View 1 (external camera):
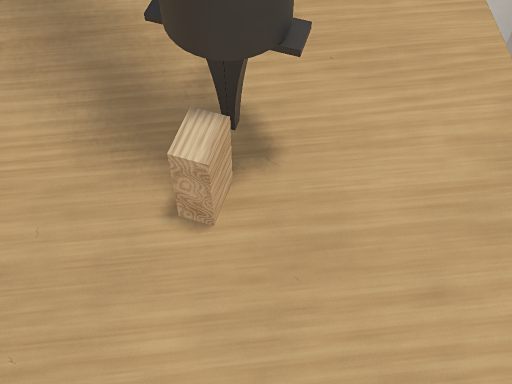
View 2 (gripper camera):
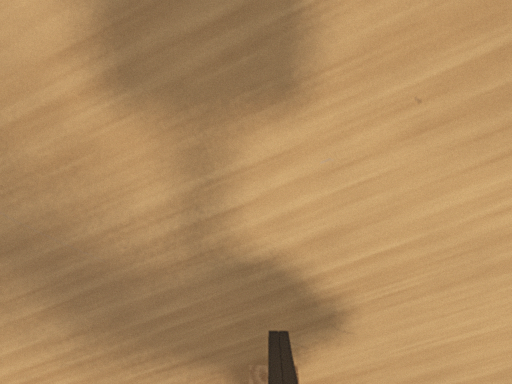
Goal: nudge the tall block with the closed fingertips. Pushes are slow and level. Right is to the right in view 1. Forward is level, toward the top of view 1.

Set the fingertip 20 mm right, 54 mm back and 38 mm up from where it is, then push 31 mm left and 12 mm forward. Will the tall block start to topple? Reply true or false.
true
